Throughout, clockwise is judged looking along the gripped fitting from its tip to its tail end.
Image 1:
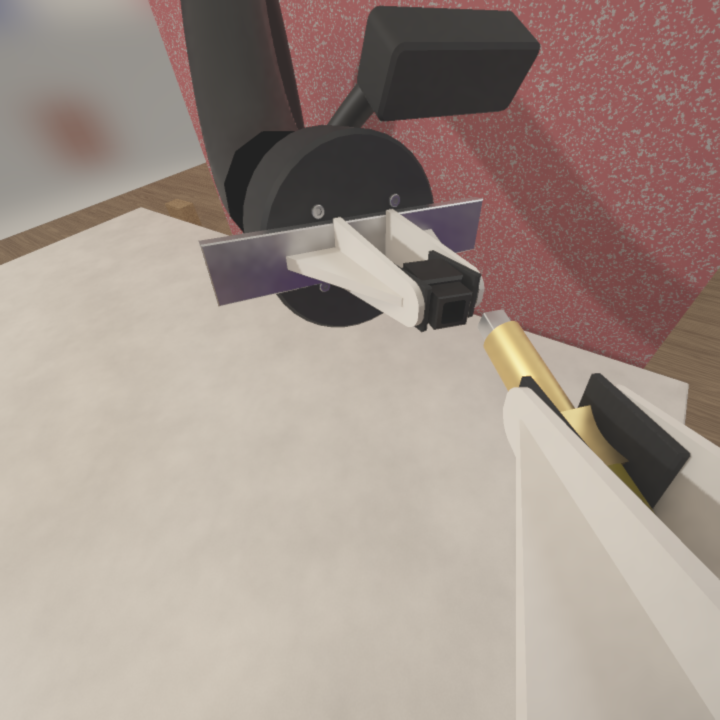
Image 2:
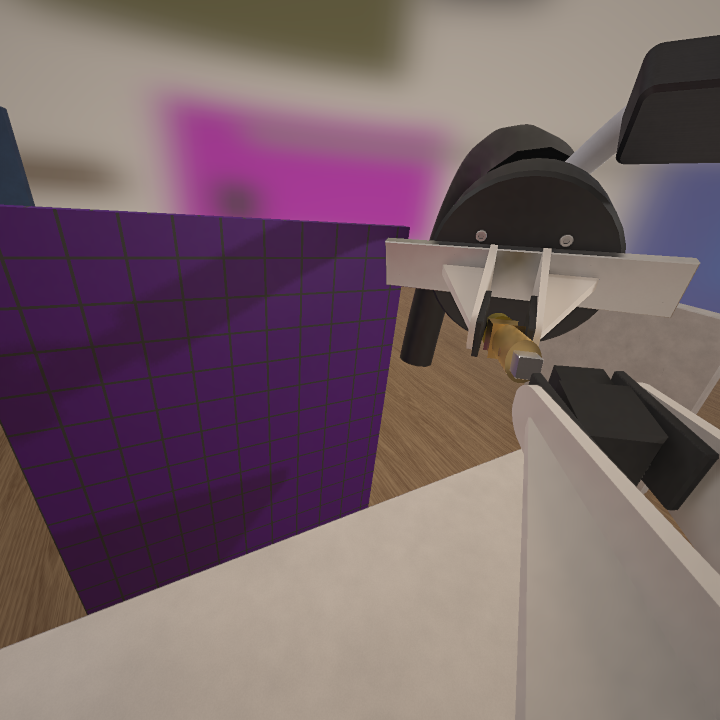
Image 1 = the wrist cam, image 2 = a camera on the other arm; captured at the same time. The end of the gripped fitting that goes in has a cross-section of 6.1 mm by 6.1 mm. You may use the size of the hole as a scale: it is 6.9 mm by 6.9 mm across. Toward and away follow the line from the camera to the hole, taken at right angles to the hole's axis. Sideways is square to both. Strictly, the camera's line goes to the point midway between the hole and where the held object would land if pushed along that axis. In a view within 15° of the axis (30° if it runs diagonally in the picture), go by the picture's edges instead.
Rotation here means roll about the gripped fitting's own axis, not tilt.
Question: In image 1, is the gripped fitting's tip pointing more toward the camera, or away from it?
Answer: away
